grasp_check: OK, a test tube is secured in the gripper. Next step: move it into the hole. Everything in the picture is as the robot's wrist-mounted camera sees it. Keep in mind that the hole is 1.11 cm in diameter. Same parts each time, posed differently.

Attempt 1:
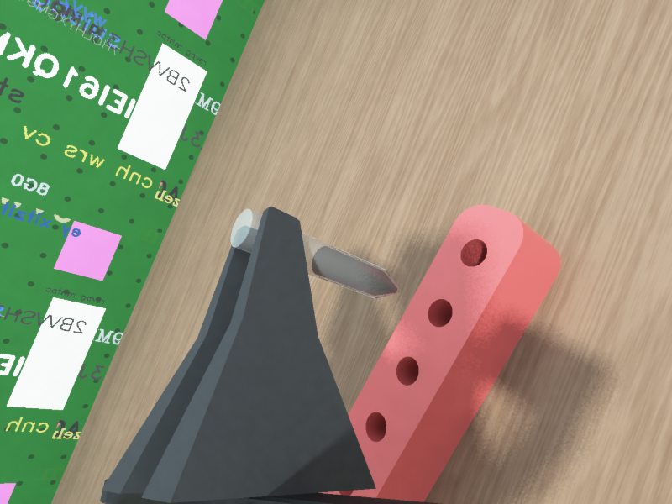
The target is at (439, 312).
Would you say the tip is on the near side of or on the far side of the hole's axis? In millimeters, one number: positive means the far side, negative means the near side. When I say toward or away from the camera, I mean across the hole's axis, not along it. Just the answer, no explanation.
-2.7
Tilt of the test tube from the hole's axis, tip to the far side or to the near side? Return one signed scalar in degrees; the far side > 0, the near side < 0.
0.0
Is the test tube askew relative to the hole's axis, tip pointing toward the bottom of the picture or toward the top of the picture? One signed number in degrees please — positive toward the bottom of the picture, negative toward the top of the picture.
0.0
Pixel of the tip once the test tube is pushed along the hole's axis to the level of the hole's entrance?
(446, 311)
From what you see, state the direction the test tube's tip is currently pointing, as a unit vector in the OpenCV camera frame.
[0.73, 0.32, 0.60]

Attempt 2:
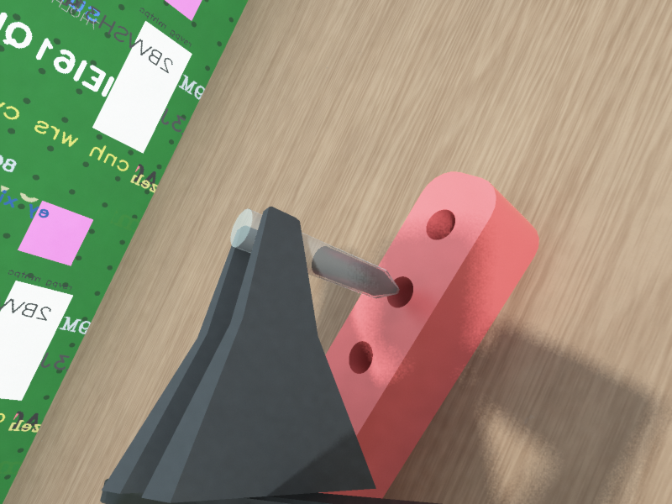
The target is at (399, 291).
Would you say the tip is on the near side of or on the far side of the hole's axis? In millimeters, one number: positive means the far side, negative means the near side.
-0.1
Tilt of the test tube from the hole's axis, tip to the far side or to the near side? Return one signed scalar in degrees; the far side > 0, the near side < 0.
-0.9
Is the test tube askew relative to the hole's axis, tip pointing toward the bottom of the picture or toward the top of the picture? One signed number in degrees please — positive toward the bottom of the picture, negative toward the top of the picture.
-2.6
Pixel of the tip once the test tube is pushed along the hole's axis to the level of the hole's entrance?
(399, 292)
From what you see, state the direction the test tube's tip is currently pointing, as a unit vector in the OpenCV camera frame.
[0.73, 0.32, 0.60]

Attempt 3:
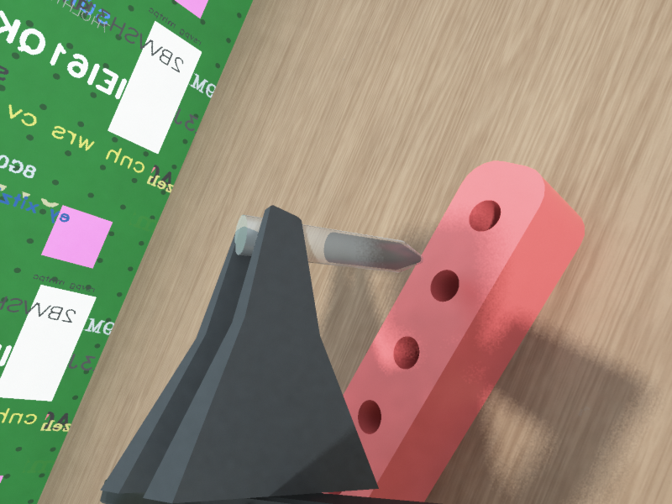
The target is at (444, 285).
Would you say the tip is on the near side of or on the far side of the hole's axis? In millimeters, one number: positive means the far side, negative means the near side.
3.8
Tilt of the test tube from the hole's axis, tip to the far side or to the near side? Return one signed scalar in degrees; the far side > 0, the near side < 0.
-5.0
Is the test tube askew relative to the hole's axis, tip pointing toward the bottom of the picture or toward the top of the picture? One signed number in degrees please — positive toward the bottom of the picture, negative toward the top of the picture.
-14.2
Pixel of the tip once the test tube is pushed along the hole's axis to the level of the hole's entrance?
(441, 270)
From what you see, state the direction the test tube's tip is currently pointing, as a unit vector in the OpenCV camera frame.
[0.86, 0.11, 0.50]

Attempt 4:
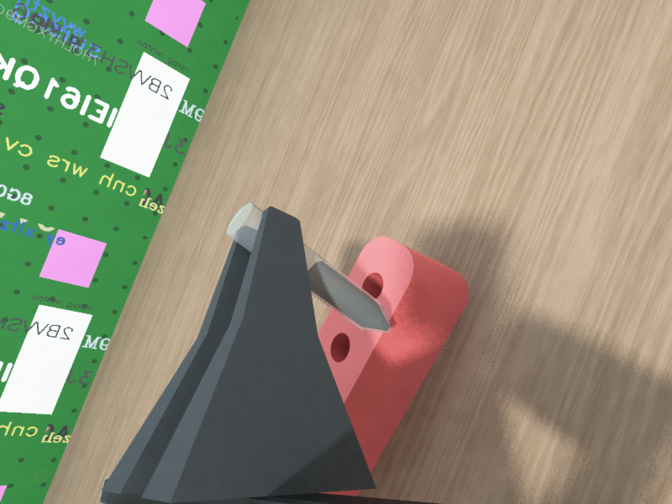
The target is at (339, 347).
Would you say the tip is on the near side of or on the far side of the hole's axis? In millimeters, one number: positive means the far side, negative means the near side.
-28.3
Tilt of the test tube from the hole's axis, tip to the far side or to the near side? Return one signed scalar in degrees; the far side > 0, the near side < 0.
-2.0
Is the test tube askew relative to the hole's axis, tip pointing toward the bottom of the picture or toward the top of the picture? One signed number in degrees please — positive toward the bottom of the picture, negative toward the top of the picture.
15.4
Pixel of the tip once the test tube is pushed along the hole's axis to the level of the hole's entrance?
(400, 332)
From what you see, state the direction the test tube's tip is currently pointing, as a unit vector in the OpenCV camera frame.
[0.68, 0.55, 0.48]

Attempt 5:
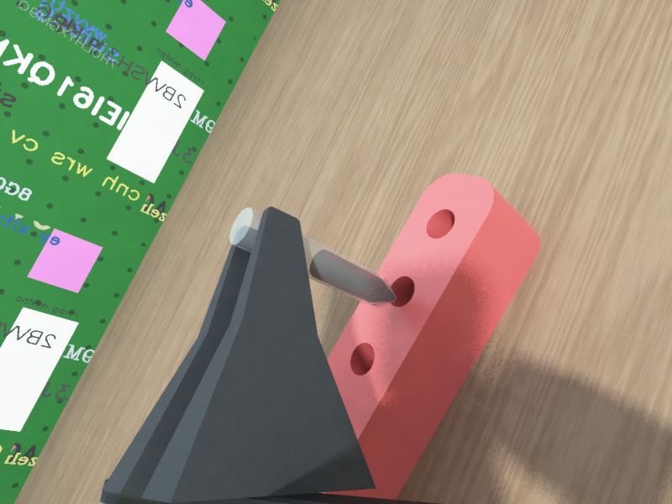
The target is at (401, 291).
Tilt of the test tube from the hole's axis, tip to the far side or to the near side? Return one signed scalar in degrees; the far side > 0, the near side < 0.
1.7
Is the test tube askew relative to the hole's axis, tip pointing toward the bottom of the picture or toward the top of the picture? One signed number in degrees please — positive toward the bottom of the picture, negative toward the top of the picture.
-1.8
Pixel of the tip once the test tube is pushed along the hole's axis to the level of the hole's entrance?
(397, 300)
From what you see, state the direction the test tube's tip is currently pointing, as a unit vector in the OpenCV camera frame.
[0.72, 0.37, 0.59]

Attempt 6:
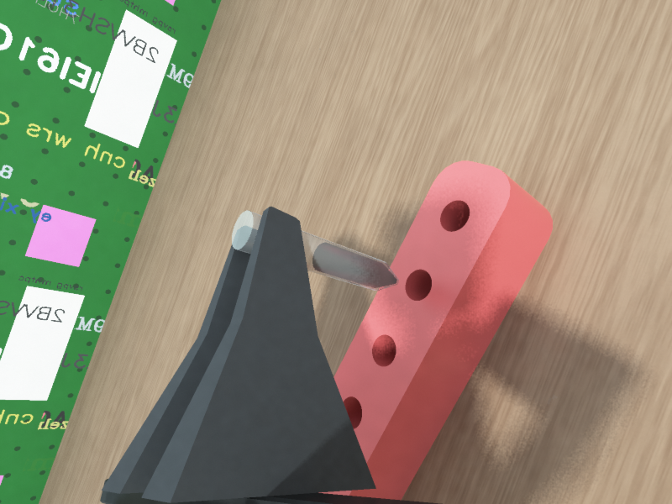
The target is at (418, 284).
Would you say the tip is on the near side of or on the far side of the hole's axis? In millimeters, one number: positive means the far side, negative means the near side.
3.7
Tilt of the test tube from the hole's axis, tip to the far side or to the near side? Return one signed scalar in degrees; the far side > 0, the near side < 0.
0.0
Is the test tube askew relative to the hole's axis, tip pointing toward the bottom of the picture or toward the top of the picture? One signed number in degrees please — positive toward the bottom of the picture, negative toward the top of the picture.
0.0
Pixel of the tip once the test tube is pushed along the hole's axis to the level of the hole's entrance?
(408, 285)
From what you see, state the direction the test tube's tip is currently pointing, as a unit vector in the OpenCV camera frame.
[0.73, 0.26, 0.63]

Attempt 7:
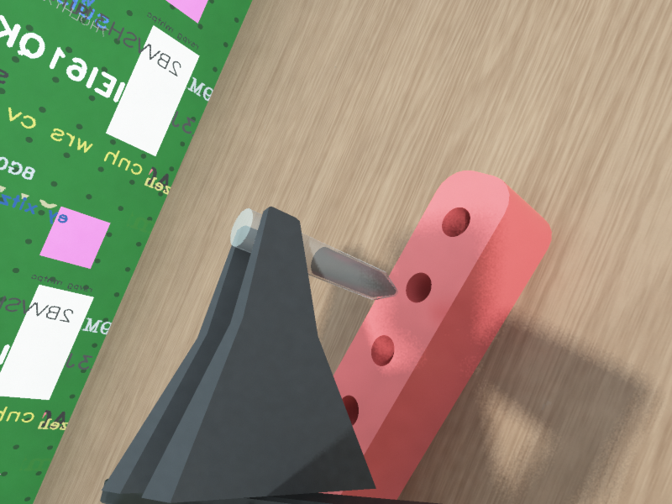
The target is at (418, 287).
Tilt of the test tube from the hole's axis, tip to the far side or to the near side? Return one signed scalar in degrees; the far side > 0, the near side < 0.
0.1
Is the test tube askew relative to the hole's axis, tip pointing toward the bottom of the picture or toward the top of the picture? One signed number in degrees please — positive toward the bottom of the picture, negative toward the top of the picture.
0.5
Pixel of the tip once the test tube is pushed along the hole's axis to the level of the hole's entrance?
(415, 300)
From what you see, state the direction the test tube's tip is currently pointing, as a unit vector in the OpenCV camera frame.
[0.73, 0.33, 0.60]

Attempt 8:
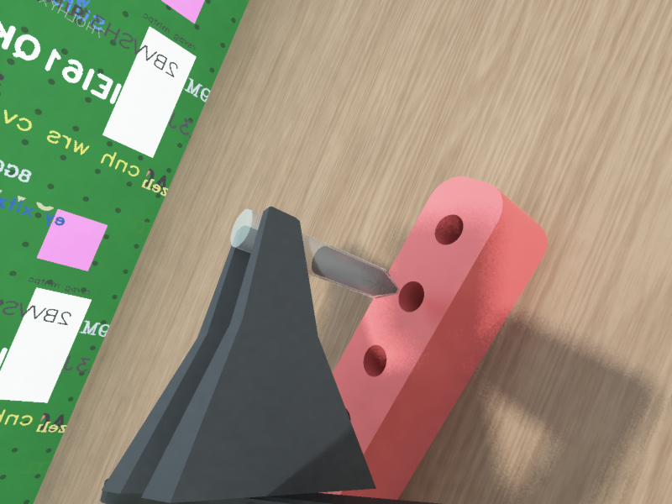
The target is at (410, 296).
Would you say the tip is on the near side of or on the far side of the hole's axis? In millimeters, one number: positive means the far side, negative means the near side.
0.0
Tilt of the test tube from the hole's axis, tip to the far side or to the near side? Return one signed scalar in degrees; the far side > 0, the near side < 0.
0.0
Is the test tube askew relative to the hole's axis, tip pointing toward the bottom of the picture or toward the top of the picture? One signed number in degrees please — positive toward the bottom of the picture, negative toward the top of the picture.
0.0
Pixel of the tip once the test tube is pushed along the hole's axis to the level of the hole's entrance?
(410, 296)
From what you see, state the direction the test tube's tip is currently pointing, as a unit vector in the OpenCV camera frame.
[0.73, 0.32, 0.60]
